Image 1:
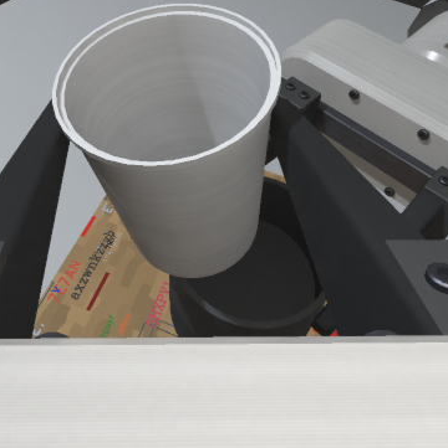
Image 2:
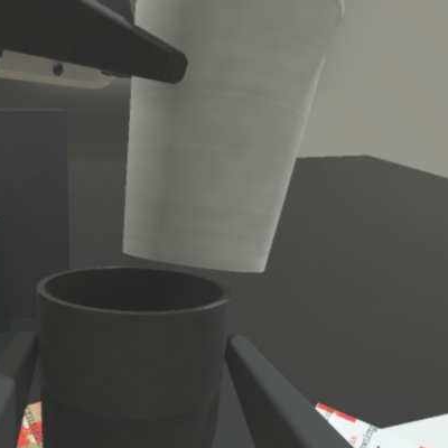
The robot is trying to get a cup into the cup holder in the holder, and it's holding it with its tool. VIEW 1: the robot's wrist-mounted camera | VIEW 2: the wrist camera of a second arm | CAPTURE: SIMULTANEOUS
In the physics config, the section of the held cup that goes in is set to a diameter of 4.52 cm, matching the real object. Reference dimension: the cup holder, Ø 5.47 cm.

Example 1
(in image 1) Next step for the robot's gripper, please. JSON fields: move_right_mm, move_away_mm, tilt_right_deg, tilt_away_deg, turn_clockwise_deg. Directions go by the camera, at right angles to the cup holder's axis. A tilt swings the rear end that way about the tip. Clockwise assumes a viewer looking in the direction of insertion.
{"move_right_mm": 21.5, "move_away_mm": -2.5, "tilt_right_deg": 8, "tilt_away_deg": 1, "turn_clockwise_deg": 0}
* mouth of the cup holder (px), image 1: [251, 242]
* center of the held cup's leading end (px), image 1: [193, 216]
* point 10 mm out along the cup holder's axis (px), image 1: [254, 228]
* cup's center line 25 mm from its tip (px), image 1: [184, 176]
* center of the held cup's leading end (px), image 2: [192, 260]
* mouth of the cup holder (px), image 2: [133, 285]
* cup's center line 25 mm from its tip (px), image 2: [205, 179]
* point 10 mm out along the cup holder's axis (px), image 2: [135, 253]
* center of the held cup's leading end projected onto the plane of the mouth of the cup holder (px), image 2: [190, 279]
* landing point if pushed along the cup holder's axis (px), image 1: [192, 225]

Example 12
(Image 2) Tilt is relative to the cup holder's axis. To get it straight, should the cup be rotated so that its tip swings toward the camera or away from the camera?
Away from the camera

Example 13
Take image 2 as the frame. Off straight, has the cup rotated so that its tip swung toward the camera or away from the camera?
Toward the camera

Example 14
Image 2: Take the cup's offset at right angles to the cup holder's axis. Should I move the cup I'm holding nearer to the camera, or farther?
I should move it nearer.

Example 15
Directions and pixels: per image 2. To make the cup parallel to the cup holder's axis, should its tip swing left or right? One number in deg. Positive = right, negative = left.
+5

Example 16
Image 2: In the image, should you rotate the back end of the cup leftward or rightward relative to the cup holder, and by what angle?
Leftward, 5°
